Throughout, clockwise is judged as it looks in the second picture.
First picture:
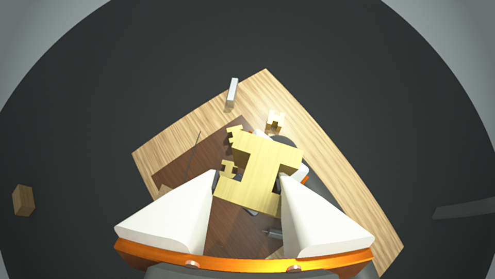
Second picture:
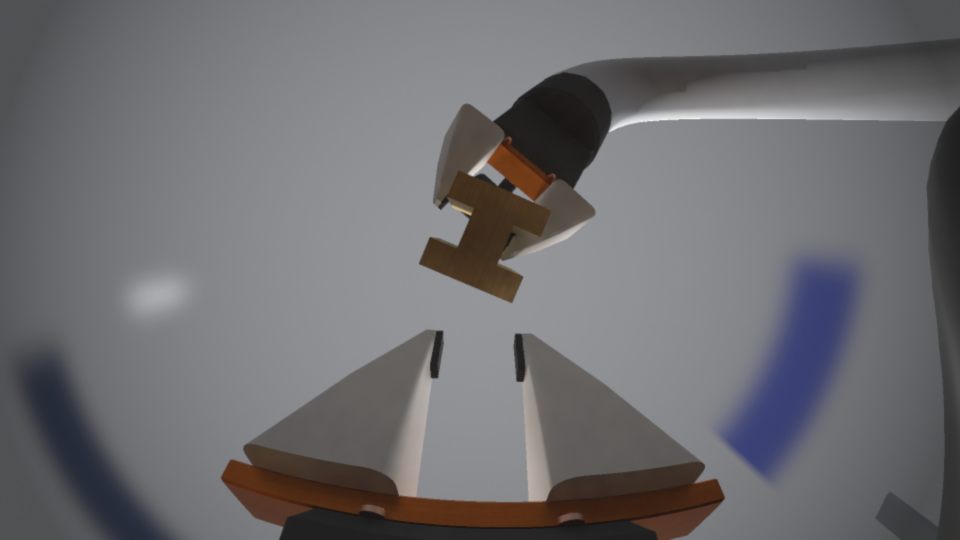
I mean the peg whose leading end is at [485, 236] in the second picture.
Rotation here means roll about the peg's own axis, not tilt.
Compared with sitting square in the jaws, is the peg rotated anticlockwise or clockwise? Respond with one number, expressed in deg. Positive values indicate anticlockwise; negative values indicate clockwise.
17
